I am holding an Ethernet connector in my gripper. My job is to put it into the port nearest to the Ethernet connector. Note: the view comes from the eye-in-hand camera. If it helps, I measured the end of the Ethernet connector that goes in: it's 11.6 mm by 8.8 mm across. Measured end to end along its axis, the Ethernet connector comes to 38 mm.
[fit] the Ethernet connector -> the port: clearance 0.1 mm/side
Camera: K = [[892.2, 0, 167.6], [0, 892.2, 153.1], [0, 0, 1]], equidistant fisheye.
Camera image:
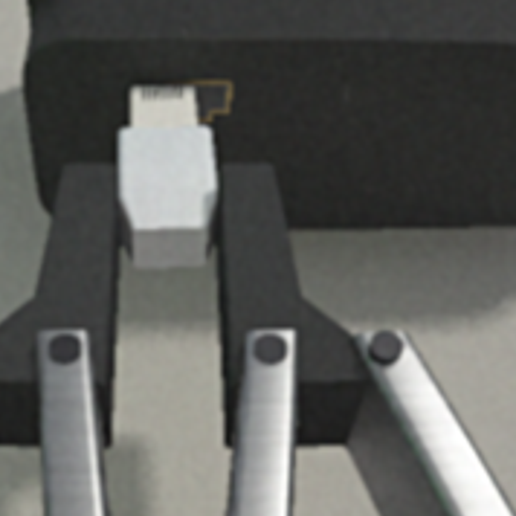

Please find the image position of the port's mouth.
(196, 97)

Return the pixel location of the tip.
(162, 100)

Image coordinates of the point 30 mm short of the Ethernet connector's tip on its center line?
(168, 213)

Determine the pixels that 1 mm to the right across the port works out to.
5.2

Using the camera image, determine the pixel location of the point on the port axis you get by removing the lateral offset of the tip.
(197, 102)

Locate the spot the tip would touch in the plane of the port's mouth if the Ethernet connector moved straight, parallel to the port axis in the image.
(162, 94)

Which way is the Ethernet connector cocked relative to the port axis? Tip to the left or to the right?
left

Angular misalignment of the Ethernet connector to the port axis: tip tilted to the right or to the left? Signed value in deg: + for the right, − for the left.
-2

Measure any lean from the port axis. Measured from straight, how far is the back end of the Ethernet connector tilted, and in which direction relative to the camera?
2°, toward the camera

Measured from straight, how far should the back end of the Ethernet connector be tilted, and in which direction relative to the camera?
2°, away from the camera

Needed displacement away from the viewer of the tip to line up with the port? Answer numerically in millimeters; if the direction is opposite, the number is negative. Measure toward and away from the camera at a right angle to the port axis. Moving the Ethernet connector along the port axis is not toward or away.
0.8
